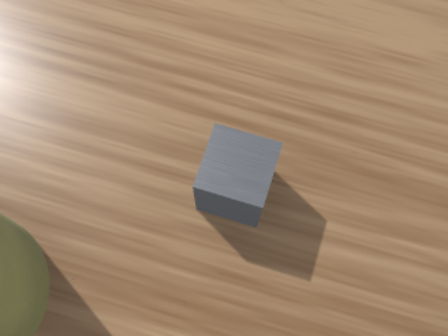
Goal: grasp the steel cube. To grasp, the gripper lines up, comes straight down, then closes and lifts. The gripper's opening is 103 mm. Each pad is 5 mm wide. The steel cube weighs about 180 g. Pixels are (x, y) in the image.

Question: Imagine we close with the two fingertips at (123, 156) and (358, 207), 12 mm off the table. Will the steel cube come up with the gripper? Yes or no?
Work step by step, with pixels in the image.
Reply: Way in: clear.
The fingers overlap it by 16 mm from their tips.
Width at the pads: 28 mm
Once gripped, the pads press on it head-on.
Weight: about 180 g
Center of mass: (236, 178), 1 mm horizontally from the middle of where it's gripped
The pads can hold that.
Answer: Yes
